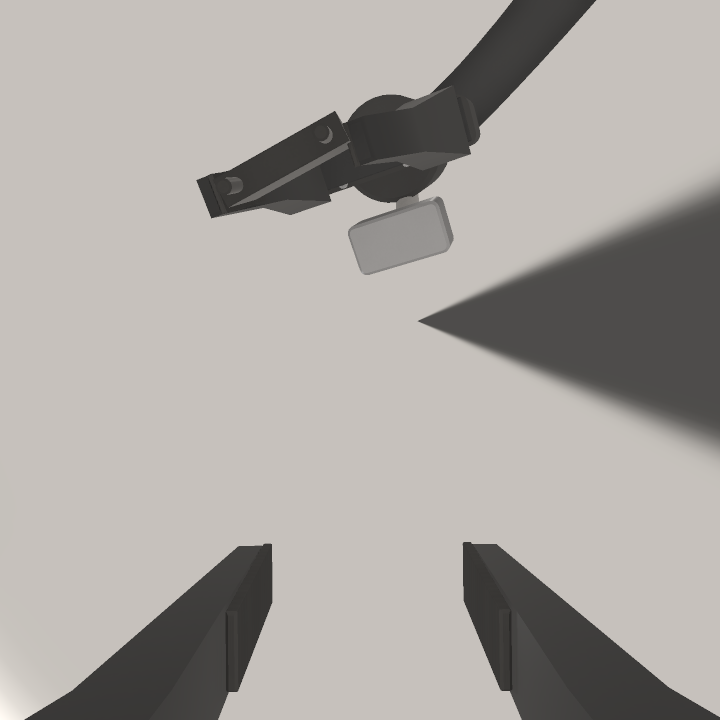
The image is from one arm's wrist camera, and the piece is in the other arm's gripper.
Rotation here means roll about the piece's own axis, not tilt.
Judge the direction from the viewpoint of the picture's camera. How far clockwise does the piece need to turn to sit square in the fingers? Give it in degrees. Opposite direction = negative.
9
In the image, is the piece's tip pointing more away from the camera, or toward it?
toward
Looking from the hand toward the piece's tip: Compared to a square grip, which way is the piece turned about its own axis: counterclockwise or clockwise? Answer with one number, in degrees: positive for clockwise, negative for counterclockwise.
9
